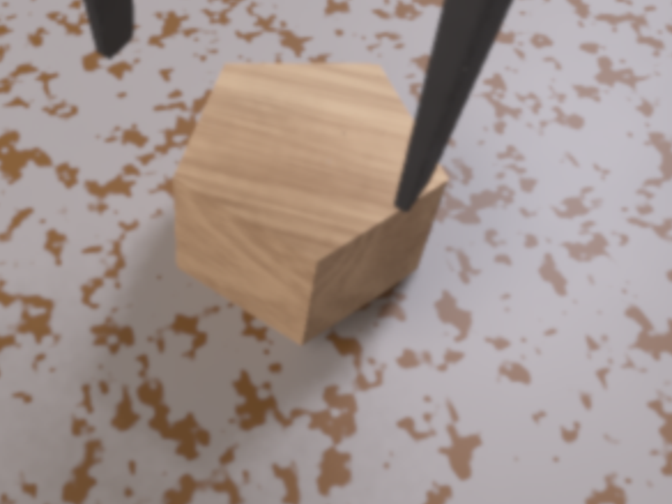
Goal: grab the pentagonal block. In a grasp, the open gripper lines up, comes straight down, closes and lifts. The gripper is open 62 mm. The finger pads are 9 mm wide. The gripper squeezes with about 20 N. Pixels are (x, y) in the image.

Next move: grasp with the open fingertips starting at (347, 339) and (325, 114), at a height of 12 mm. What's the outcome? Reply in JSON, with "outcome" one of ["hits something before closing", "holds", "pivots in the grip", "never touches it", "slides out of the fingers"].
{"outcome": "holds"}
